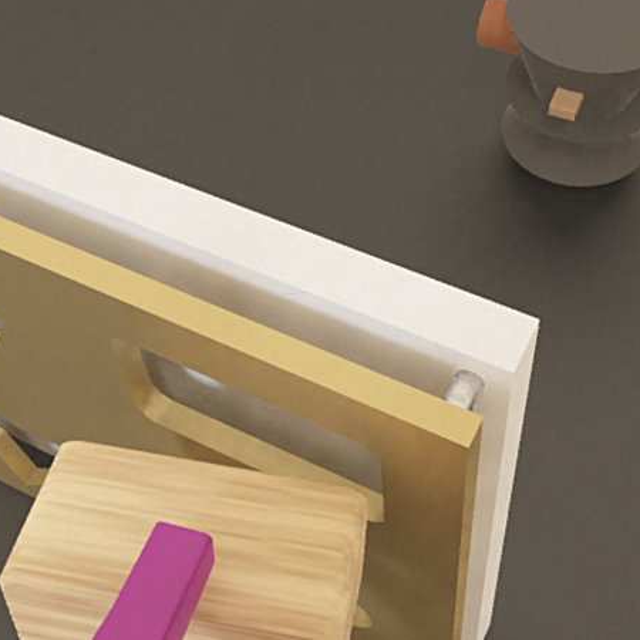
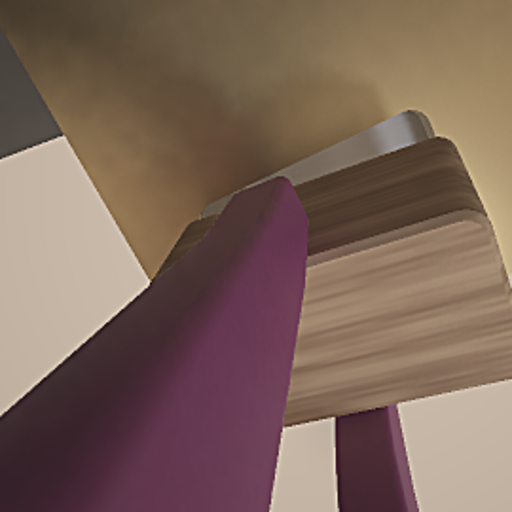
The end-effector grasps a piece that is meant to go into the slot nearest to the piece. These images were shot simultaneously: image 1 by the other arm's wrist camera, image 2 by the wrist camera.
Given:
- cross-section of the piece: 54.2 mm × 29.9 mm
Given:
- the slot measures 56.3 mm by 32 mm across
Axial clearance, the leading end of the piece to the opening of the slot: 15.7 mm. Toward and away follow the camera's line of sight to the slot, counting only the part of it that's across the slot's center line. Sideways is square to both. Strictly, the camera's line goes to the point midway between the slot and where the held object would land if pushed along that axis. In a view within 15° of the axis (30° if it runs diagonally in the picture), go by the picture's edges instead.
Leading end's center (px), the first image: (216, 509)
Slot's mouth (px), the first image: (247, 432)
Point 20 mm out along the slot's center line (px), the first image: (190, 523)
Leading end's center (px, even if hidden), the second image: (335, 244)
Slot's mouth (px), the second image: (337, 220)
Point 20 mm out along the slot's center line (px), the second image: (352, 245)
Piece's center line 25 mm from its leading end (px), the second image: (326, 335)
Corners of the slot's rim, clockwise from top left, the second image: (191, 212), (422, 102), (472, 228), (257, 332)
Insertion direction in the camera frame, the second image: [-0.11, -0.19, 0.98]
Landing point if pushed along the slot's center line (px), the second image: (326, 225)
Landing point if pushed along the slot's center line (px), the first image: (260, 438)
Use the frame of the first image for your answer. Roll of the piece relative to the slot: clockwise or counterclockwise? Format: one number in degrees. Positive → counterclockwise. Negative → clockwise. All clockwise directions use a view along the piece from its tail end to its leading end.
-2
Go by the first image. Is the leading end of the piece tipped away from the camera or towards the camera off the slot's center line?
Away
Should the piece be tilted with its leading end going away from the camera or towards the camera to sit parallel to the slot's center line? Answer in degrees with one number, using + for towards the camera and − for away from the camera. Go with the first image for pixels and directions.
16
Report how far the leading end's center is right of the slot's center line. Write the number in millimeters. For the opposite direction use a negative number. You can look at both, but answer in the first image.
3
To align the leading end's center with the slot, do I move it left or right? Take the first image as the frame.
Left
